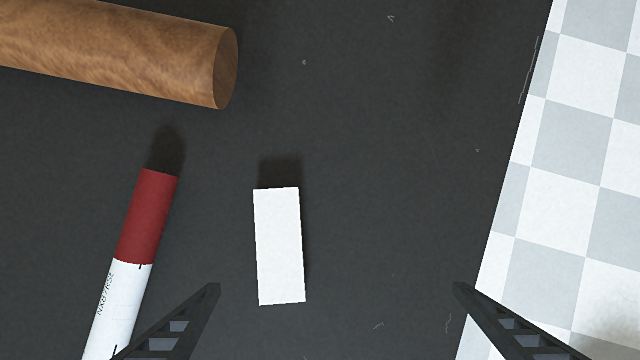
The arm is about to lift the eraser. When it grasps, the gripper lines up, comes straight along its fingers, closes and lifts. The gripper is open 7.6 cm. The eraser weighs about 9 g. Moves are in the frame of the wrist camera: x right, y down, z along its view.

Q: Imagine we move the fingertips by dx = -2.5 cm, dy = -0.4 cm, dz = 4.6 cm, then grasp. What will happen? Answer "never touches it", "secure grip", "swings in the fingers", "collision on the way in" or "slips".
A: secure grip

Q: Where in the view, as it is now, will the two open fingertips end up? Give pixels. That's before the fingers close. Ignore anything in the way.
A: (195, 247) and (361, 247)

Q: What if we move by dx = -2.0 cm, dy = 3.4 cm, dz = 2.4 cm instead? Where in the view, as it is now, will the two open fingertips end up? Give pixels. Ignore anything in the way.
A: (187, 355) and (378, 353)

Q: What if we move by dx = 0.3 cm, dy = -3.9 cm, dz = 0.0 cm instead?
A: (231, 167) and (462, 169)

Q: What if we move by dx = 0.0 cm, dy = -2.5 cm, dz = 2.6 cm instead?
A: (239, 204) and (427, 205)
